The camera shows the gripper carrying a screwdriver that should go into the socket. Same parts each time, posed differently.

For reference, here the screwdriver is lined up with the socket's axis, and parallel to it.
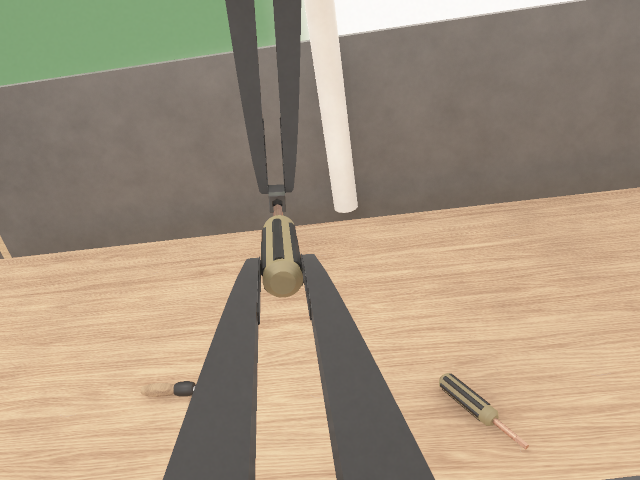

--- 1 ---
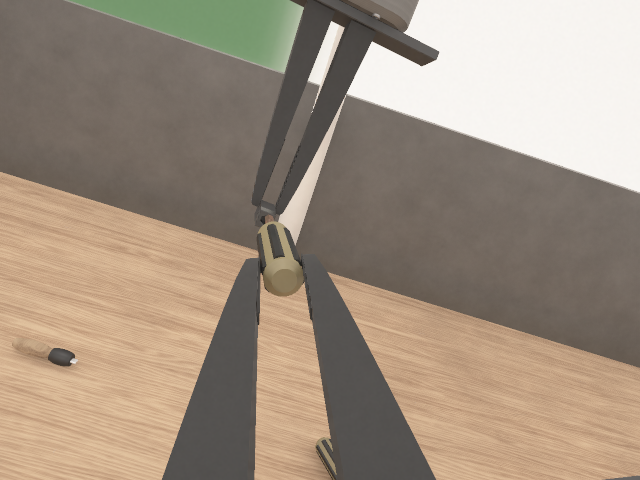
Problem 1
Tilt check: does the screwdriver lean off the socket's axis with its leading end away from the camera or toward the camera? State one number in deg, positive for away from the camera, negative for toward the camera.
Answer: +2
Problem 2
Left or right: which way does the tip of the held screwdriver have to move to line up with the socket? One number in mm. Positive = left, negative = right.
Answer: +2
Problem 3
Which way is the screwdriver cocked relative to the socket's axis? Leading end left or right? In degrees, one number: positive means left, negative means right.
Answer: +2
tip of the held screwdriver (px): (268, 218)
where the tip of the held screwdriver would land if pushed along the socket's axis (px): (268, 213)

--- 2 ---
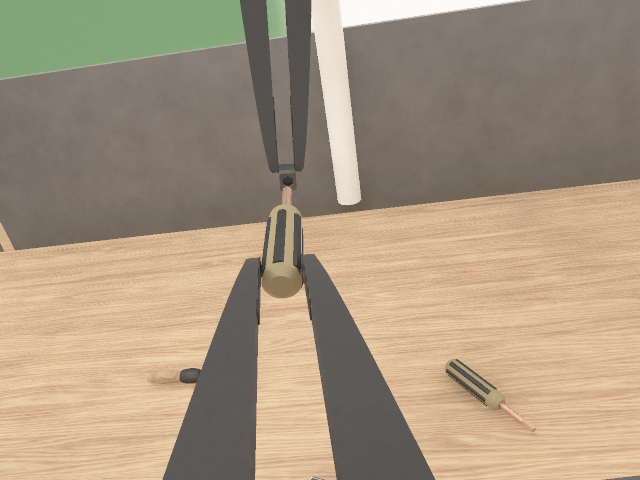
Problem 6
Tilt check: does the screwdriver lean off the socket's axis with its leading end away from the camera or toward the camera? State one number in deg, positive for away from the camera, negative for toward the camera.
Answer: -7
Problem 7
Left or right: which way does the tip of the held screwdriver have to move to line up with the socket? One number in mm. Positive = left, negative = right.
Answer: -1
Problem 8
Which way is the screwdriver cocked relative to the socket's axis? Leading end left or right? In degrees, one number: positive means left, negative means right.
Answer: -5
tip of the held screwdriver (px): (287, 190)
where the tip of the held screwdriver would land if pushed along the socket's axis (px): (286, 183)

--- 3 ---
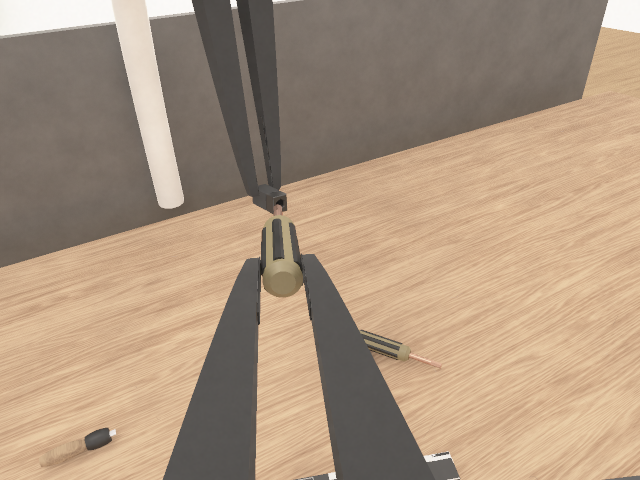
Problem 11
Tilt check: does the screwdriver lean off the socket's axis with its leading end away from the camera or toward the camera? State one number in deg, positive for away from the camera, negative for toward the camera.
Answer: +28
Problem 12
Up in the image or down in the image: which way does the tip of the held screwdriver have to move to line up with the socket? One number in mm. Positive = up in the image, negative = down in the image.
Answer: +3
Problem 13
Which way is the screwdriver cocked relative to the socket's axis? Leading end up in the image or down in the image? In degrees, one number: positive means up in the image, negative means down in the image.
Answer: +15
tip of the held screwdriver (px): (277, 208)
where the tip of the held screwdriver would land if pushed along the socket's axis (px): (273, 206)

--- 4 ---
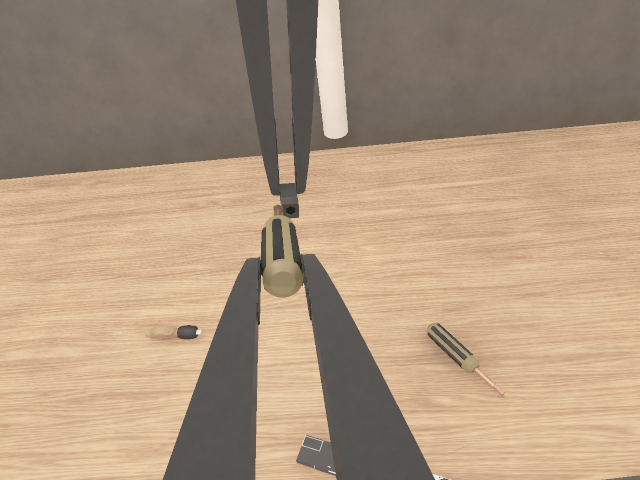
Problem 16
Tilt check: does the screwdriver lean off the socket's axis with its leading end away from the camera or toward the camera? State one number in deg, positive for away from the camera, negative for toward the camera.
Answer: +14
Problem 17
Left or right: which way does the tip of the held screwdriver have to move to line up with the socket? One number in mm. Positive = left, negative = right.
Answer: -7
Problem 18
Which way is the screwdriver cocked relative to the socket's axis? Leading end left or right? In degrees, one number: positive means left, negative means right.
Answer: -1
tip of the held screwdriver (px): (277, 208)
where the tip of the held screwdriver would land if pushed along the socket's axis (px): (277, 204)

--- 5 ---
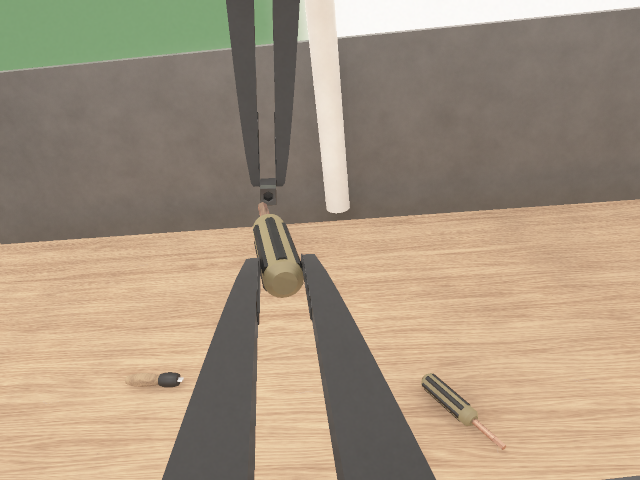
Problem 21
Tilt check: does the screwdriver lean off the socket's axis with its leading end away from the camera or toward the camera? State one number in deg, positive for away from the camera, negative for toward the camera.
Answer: -1
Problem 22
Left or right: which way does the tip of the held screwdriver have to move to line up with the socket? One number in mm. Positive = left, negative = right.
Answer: -3
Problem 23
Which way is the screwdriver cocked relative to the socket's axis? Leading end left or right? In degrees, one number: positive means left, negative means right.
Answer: +6
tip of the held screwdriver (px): (262, 206)
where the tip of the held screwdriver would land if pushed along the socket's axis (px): (262, 198)

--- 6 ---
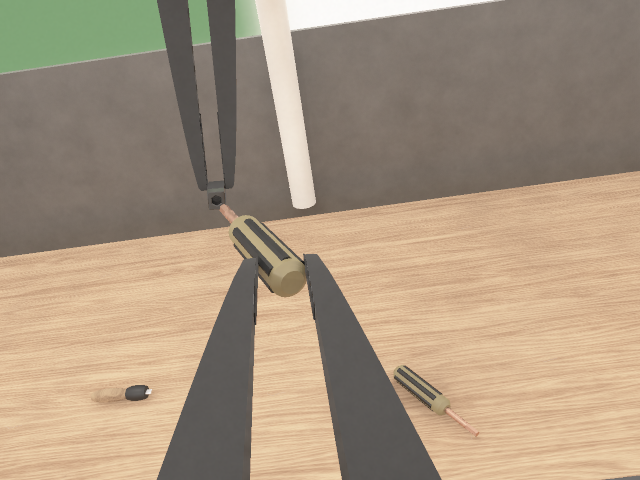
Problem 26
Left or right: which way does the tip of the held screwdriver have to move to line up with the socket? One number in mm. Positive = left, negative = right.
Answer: +4
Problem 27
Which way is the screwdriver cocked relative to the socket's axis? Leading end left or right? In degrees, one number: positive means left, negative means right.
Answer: +17
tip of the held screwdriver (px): (223, 208)
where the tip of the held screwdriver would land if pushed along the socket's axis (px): (223, 201)

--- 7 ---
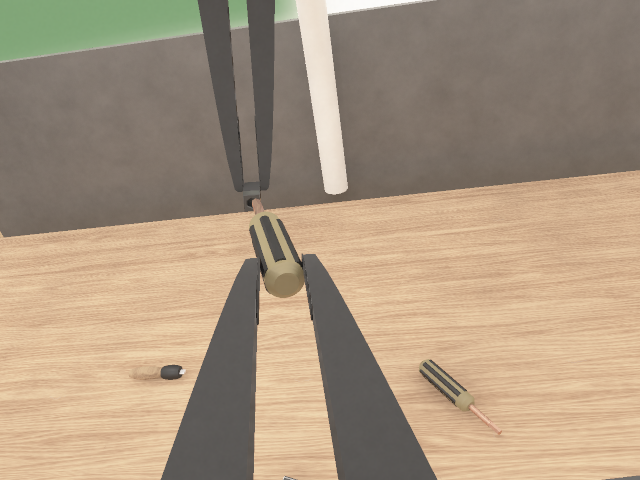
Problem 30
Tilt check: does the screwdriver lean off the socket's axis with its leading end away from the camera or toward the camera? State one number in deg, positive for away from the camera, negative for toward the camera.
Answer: +1
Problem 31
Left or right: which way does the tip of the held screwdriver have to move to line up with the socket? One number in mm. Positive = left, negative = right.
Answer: +2
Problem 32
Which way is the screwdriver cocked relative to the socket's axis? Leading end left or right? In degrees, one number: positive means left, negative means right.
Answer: +8
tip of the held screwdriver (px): (255, 202)
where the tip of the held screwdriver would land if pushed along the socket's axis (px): (256, 195)
